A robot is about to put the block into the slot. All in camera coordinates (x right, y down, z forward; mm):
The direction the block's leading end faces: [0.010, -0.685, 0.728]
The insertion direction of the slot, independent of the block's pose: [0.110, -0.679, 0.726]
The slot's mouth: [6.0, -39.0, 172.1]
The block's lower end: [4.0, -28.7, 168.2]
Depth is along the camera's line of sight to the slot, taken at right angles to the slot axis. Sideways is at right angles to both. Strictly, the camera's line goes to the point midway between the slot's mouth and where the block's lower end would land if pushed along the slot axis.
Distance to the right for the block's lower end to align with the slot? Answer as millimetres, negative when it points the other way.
0

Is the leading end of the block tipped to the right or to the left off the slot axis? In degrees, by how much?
left, 6 degrees

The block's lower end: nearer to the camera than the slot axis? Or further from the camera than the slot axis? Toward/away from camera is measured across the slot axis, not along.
further
